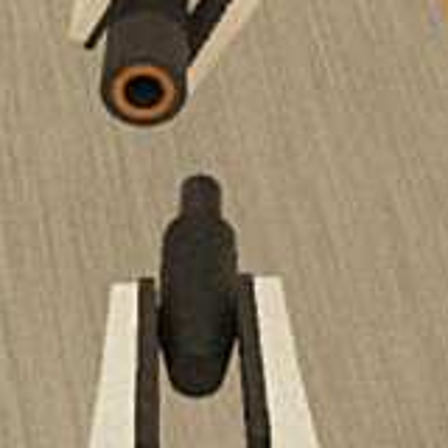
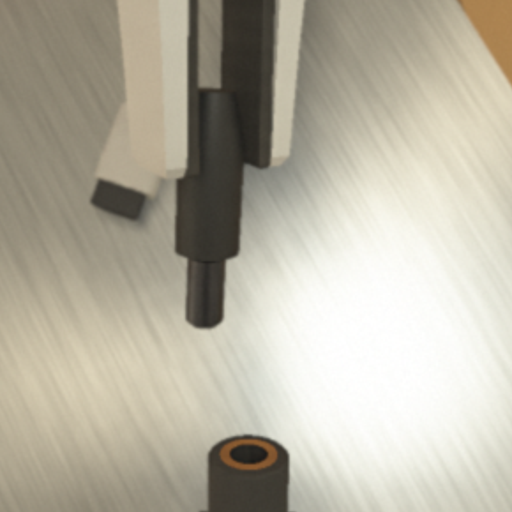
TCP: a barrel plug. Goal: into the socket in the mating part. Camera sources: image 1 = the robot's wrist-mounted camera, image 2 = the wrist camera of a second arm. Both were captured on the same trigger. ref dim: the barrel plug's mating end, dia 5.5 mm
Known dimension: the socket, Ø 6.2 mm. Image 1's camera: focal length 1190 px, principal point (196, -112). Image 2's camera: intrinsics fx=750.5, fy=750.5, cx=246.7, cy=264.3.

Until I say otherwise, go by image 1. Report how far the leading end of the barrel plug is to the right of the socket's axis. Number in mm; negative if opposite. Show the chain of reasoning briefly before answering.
Tip at (200, 188), socket at (143, 91)
Gap along the axis ≈ 24.0 mm
Pushed straight in, it lands at (200, 85)
Its miss has a component of 56.3 px to the right
Scale that way ≈ 6.79 px/mm
Offset = 56.3 / 6.79 = 8.3 mm
Answer: 8.3
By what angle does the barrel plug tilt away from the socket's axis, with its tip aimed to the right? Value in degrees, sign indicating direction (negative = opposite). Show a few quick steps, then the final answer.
Tip at (200, 188)
30 mm back along its center line: (196, 356)
If it were straight, that would be at (201, 368)
The difference has a component of 5.7 px to the left
At about 9.49 px/mm, that's 5.7 / 9.49 = 0.6 mm
Its tail end leans asin(0.6 / 30) = 1° that way, so its tip points to the right
Answer: 1
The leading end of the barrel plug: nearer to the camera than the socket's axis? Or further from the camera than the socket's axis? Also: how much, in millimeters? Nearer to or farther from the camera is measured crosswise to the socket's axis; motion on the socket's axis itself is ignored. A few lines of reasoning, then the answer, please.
Image 1: tip at (200, 188), socket at (143, 91)
Image 2: tip at (204, 324), socket at (248, 454)
Let g be the gap along the axis, d the offset away from image 1's camera, and s the offset to the right in image 1
s ≈ 8.3 mm
In image 1 it looks 11.8 mm out along the axis: 0.55 g + 0.83 d - 0.04 s = 11.8
In image 2 it looks 17.9 mm out along the axis: 0.86 g + 0.45 d - 0.24 s = 17.9
Solving: g = 23.7 mm, d = -1.1 mm
Answer: Nearer, 1.1 mm
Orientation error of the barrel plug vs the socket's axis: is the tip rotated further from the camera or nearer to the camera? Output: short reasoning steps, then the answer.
If it were straight, the barrel plug would be seen about 38° from end-on
It's seen about 35° from end-on
Its tail end leans 38 - 35 = 3° nearer to the camera, so its tip points further from the camera
Answer: Further
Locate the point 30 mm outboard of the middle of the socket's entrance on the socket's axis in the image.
(134, 226)
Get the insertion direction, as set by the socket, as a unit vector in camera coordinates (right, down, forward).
[0.00, -0.40, 0.92]
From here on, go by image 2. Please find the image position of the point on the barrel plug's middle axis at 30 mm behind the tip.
(212, 112)
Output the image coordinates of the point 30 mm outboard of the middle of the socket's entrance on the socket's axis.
(251, 273)
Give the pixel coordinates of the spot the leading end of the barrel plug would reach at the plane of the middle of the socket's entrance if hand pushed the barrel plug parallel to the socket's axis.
(204, 471)
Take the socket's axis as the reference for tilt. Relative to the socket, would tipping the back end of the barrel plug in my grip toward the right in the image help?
No
